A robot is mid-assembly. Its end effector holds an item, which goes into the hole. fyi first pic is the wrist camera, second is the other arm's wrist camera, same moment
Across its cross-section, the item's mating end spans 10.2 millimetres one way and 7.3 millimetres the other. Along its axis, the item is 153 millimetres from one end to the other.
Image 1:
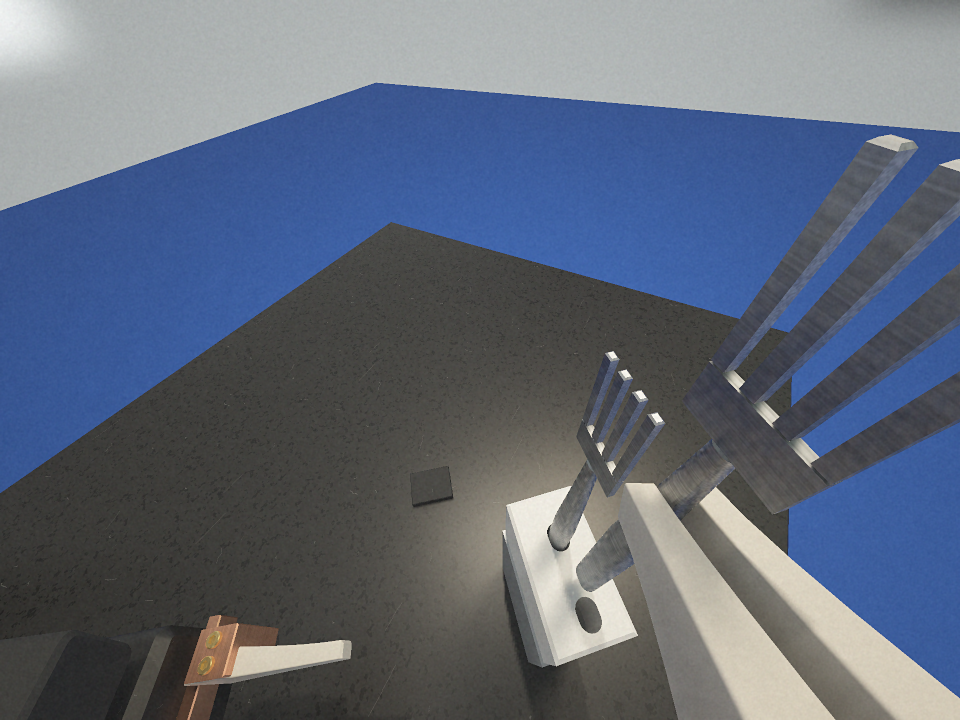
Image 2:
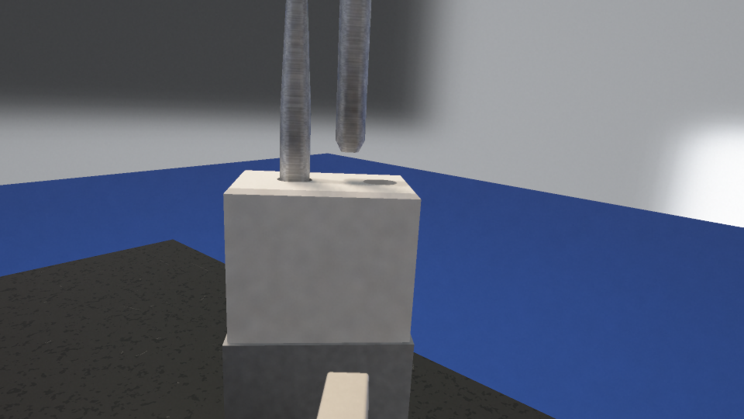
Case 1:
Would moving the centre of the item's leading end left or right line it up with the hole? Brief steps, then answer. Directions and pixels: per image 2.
Leading end at (349, 151), hole at (380, 182)
Gap along the axis ≈ 10.1 mm
Pushed straight in, it lands at (348, 180)
Its miss has a component of 31.5 px left
Scale that way ≈ 2.82 px/mm
Offset = 31.5 / 2.82 = 11.2 mm
Answer: right
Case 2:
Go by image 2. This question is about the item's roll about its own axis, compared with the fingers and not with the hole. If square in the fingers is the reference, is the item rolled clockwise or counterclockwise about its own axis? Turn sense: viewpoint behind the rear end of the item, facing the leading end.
counterclockwise
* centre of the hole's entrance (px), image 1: (588, 614)
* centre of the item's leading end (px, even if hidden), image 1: (585, 578)
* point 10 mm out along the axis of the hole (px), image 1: (593, 612)
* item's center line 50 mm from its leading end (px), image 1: (616, 549)
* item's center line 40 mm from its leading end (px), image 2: (354, 29)
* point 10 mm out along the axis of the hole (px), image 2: (381, 153)
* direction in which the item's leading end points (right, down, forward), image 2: [-0.05, 0.97, 0.25]
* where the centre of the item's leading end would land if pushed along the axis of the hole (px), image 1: (580, 582)
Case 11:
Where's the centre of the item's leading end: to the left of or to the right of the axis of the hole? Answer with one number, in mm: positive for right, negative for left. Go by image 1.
-0.9
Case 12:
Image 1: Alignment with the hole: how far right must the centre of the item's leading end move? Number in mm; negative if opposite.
0.9
